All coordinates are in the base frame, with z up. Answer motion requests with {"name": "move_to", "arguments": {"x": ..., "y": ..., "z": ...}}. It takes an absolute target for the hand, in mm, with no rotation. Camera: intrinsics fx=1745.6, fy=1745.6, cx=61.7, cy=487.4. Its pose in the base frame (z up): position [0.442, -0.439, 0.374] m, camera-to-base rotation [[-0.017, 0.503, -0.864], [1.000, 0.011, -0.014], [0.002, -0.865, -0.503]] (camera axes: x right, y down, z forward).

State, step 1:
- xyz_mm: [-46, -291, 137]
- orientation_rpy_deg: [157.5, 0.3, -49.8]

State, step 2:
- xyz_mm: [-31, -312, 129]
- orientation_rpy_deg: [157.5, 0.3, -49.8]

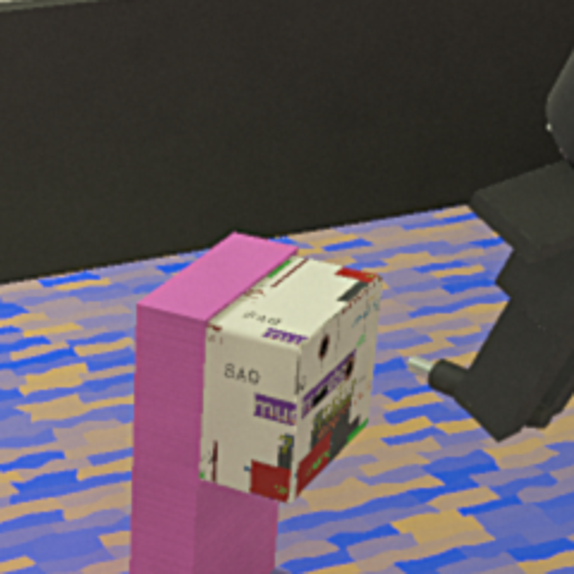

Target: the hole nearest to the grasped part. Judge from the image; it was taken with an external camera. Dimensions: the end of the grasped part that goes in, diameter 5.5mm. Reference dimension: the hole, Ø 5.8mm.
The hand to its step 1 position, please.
{"name": "move_to", "arguments": {"x": -46, "y": -291, "z": 137}}
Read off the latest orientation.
[157.5, 0.3, -49.8]
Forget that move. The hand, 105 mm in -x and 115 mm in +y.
{"name": "move_to", "arguments": {"x": -136, "y": -197, "z": 129}}
